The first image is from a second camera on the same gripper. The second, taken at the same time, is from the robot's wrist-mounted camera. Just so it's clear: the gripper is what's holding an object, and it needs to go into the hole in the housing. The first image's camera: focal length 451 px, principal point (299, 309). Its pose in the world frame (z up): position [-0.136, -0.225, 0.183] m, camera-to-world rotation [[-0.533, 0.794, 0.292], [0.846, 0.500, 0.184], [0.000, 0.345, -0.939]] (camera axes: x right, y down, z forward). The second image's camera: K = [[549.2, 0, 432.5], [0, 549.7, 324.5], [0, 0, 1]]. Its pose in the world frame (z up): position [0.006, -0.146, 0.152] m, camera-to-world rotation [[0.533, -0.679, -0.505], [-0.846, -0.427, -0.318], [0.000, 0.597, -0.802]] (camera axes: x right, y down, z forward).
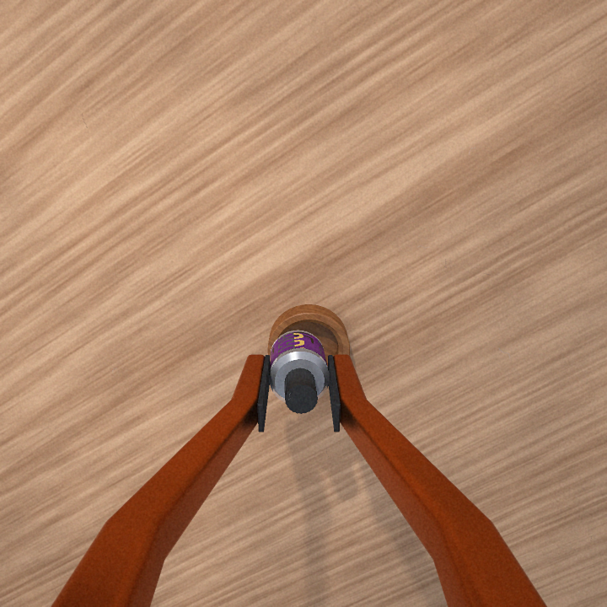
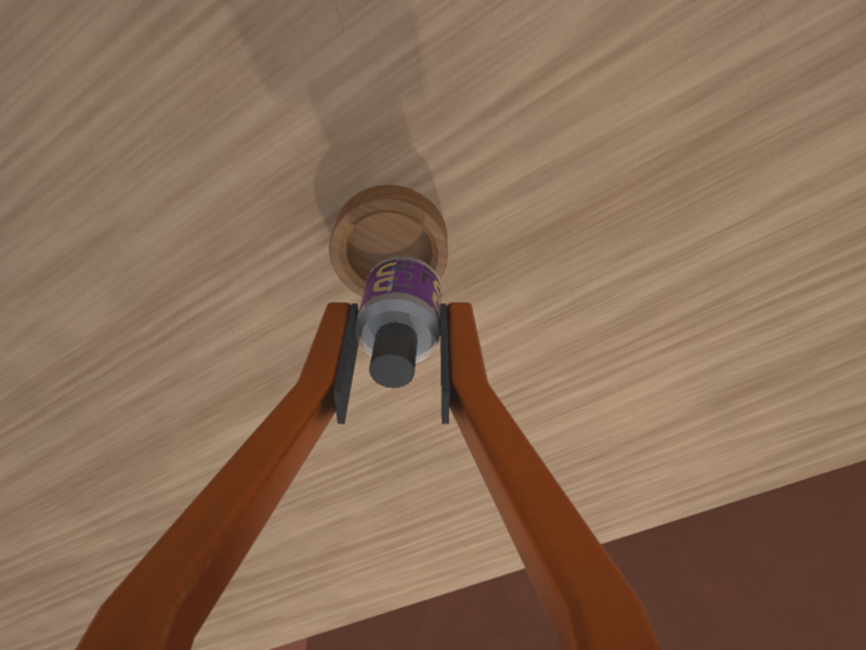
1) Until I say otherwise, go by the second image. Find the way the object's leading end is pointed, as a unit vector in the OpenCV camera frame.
[0.04, -0.61, 0.79]

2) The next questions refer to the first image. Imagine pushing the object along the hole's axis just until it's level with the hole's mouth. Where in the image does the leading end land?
(297, 343)

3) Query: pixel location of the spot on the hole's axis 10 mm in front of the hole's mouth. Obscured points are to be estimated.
(309, 362)

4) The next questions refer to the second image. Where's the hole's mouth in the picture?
(388, 255)

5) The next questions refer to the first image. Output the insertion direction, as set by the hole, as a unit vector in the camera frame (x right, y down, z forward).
[0.00, -0.34, 0.94]

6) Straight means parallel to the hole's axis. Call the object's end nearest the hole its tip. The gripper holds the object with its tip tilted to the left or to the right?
The tip is tilted to the left.

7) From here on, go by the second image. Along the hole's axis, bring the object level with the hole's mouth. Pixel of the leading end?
(406, 267)

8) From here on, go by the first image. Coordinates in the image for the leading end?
(297, 353)

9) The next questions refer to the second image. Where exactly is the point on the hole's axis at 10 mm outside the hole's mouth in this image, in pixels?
(386, 273)

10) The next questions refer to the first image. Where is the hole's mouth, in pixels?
(308, 351)

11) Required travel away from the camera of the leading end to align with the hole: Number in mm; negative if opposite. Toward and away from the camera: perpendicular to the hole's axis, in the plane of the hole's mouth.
4.1

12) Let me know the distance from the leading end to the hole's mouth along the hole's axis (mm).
9.8

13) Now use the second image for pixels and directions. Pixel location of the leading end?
(404, 285)

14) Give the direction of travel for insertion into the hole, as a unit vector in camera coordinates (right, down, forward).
[0.00, -0.60, 0.80]

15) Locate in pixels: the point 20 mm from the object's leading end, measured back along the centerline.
(398, 329)

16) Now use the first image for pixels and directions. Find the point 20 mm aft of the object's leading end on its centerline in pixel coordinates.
(299, 376)
